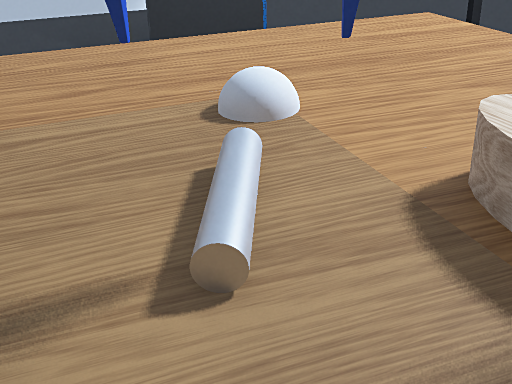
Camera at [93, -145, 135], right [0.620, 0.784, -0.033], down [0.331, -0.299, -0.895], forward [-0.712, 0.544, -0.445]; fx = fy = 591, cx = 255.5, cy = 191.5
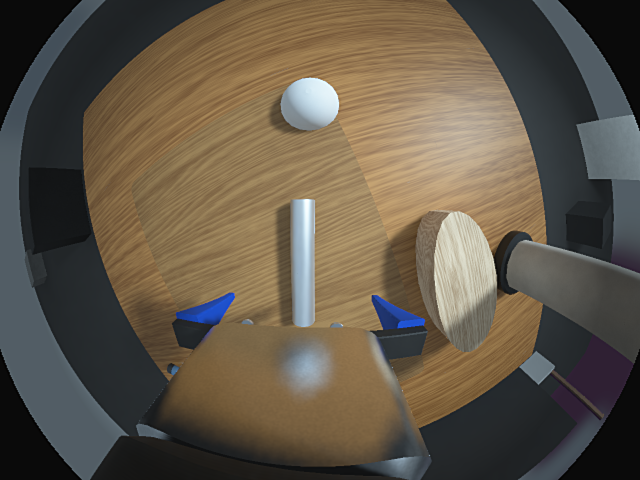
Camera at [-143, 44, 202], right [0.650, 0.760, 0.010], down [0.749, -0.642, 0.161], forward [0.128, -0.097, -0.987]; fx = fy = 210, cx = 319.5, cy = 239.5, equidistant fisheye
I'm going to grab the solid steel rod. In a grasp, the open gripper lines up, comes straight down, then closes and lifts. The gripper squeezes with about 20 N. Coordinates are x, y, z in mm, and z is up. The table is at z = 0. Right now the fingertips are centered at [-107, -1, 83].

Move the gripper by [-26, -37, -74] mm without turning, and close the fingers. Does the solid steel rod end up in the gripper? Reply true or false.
false

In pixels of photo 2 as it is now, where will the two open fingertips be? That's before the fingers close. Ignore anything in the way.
[222, 267] and [306, 270]

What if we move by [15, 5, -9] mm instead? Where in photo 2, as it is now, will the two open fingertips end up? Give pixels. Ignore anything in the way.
[258, 301] and [386, 301]

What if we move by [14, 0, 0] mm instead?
[249, 310] and [383, 311]

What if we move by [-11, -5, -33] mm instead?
[236, 272] and [348, 274]

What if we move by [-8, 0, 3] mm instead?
[224, 288] and [365, 291]

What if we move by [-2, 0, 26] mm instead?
[215, 311] and [380, 315]

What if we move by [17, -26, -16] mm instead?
[237, 321] and [351, 325]

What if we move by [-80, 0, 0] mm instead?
[163, 205] and [285, 198]

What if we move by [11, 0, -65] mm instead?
[267, 275] and [361, 276]
